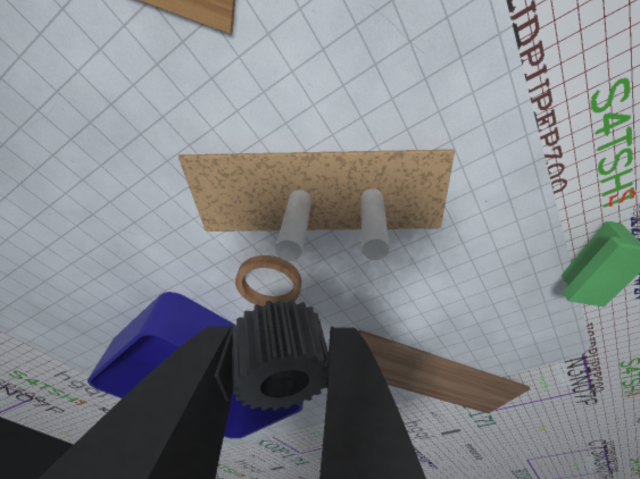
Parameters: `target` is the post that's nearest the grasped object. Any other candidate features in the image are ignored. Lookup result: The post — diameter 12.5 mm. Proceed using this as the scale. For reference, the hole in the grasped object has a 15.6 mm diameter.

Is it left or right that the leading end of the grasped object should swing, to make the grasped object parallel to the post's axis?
right
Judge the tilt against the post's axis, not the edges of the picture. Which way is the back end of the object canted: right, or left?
It's canted right.
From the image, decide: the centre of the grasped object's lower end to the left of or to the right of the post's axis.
right
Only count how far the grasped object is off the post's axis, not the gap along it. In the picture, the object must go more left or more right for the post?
More left
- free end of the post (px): (288, 250)
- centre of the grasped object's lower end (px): (277, 329)
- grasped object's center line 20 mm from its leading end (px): (284, 377)
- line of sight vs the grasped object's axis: 51°
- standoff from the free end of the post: 44.6 mm
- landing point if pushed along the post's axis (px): (293, 251)
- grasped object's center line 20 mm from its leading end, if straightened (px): (266, 378)
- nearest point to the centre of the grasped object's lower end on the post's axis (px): (271, 328)
